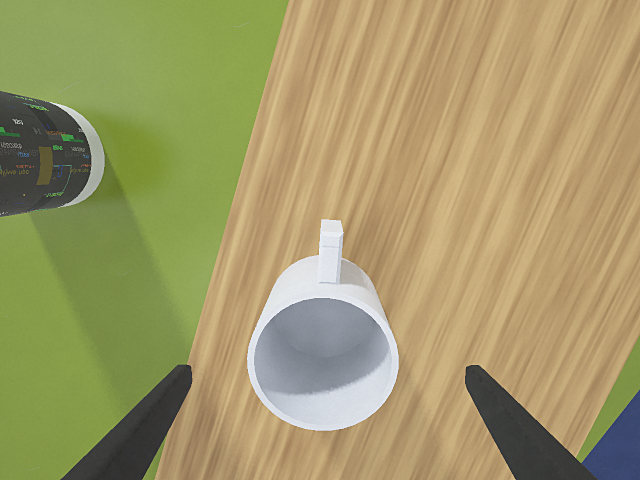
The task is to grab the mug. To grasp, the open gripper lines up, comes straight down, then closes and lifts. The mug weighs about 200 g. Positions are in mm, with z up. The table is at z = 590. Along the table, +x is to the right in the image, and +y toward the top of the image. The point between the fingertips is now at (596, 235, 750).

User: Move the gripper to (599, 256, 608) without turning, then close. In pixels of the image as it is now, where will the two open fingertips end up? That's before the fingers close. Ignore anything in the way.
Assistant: (268, 226) and (394, 226)

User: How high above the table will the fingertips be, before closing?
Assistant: 18 mm

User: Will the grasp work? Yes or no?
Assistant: Yes

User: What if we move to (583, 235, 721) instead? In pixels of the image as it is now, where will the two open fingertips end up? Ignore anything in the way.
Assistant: (183, 332) and (402, 332)

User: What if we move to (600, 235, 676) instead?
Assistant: (252, 293) and (419, 292)

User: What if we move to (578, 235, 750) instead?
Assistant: (131, 373) and (402, 374)

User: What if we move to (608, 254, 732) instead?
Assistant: (242, 292) and (486, 292)
